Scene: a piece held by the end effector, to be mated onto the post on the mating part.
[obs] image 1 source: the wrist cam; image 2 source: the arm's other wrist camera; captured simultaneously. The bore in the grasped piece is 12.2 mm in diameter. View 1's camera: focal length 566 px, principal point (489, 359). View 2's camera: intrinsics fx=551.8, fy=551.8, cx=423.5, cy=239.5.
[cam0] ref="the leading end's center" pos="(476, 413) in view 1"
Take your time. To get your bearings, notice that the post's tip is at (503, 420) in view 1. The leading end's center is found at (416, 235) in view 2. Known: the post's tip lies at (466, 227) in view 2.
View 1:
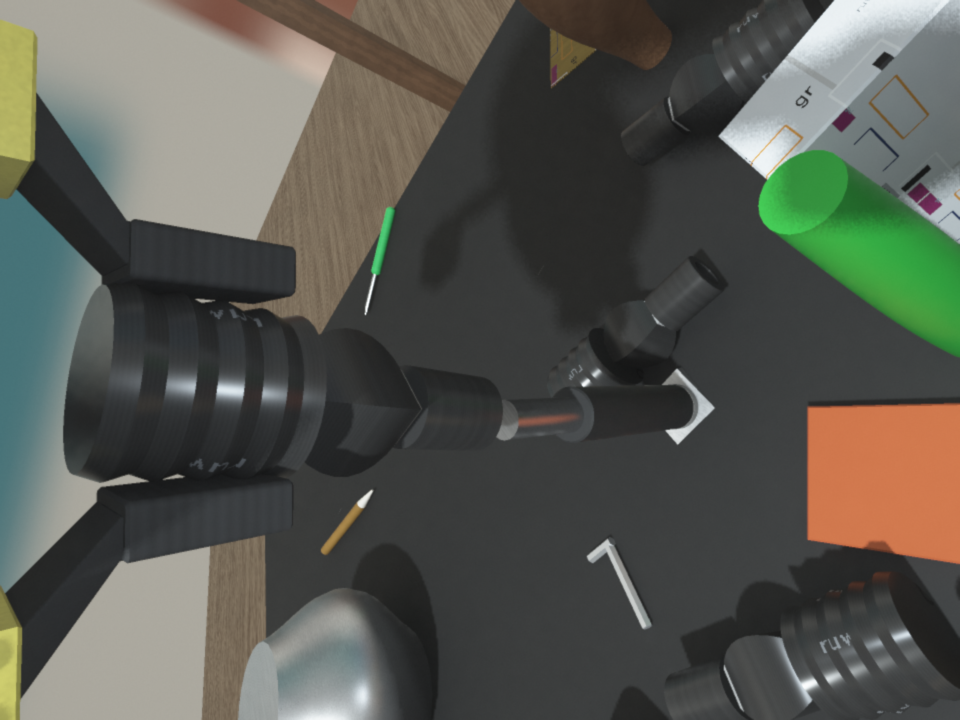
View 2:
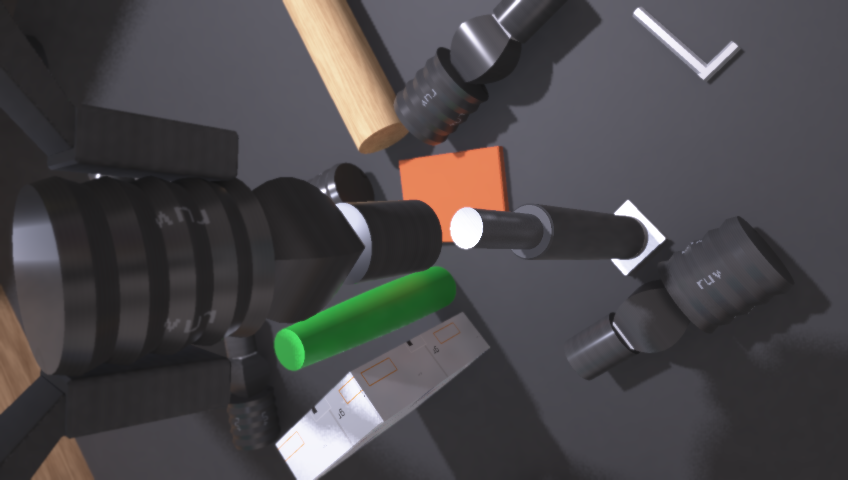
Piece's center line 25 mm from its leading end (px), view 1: (397, 406)
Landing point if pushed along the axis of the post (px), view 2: (453, 237)
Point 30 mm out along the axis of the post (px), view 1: (419, 426)
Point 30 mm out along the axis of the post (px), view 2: (386, 222)
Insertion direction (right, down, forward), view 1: [0.70, 0.02, 0.72]
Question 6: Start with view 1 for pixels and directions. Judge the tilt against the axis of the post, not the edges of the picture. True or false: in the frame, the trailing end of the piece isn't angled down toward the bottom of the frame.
True
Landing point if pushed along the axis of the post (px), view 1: (515, 411)
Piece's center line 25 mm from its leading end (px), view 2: (340, 244)
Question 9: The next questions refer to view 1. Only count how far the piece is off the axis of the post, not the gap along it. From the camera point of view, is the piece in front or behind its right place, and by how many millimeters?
In front, 4.9 mm
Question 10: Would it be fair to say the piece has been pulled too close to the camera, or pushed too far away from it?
pulled
